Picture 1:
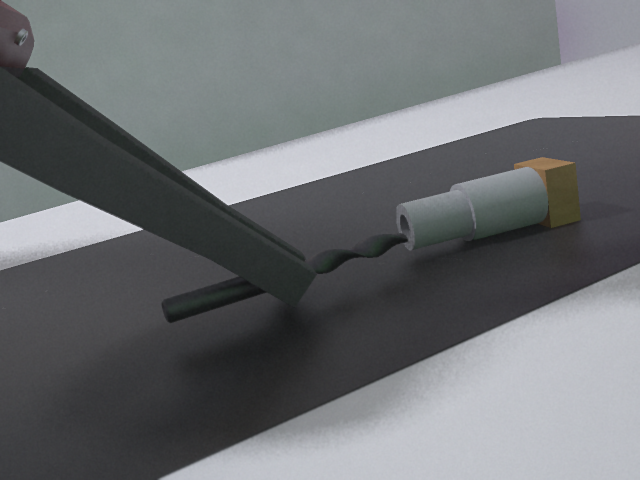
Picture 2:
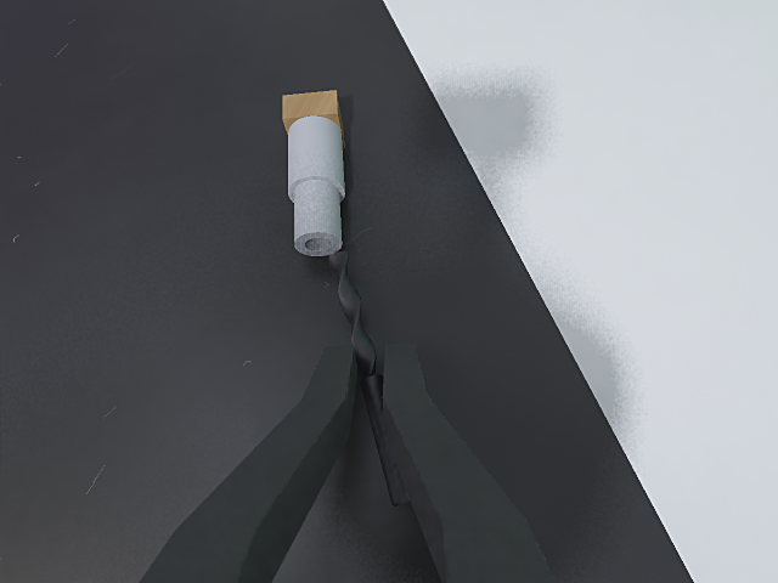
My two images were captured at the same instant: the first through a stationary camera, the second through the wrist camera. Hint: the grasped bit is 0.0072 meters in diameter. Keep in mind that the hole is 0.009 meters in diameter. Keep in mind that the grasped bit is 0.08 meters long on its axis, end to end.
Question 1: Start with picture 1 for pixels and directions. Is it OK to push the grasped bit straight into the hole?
No. Tilt the grasped bit's tail end 2° toward the top of the picture and 11° further from the camera, pivoting on its leading end. Shift the grasped bit 3.2 mm toward the top of the picture and 5.6 mm further from the camera. Then guide it straight in.
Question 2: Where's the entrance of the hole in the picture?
(404, 227)
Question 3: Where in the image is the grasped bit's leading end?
(402, 237)
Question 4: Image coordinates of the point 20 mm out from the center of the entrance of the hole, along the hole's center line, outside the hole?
(349, 241)
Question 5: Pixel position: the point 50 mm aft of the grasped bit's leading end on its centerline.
(262, 281)
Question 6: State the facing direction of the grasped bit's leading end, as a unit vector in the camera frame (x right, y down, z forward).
[0.89, -0.26, 0.37]
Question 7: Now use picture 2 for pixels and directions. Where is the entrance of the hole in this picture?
(318, 244)
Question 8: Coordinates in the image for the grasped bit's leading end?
(337, 254)
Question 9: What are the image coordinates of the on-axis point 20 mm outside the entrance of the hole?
(319, 298)
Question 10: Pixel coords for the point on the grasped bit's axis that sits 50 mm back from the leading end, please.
(375, 395)
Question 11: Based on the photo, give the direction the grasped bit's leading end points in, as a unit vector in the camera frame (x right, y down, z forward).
[-0.27, -0.87, 0.42]
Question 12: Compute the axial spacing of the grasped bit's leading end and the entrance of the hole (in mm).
3.7 mm
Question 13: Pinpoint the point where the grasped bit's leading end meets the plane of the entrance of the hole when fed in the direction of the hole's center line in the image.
(337, 245)
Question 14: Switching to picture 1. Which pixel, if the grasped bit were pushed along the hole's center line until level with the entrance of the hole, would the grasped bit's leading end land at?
(412, 235)
